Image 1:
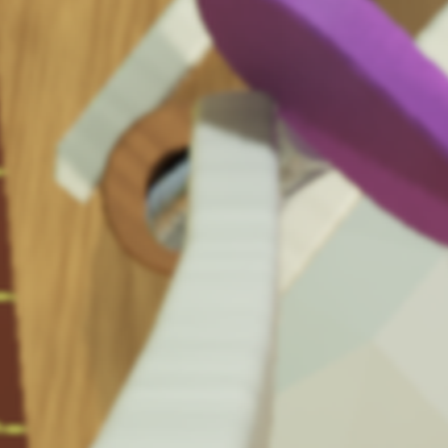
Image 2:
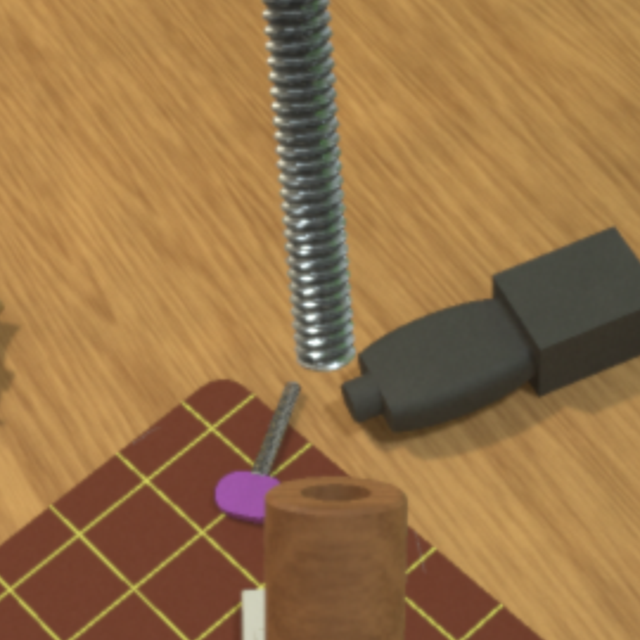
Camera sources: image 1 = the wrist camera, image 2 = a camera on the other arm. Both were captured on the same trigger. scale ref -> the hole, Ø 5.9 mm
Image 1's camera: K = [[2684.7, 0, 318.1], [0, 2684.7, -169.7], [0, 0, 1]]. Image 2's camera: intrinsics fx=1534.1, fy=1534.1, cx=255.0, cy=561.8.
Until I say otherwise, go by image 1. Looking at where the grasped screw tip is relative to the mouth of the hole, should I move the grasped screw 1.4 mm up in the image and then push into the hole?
No. Swing the grasped screw's back end 14.8° left and 9.6° down in the image, pivoting on its leading end. Then make that move, and guide it straight in.
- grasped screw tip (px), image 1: [182, 214]
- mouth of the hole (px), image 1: [188, 189]
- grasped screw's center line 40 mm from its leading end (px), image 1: [362, 95]
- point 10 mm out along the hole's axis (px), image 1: [182, 191]
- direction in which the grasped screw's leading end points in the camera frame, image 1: [-0.27, 0.28, 0.92]
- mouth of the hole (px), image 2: [335, 492]
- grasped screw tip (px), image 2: [325, 359]
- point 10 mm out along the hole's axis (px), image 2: [337, 371]
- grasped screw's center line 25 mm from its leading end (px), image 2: [299, 46]
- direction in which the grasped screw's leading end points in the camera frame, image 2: [0.10, 0.83, 0.55]
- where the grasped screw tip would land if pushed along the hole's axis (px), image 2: [324, 489]
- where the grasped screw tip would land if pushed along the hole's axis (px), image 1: [188, 210]
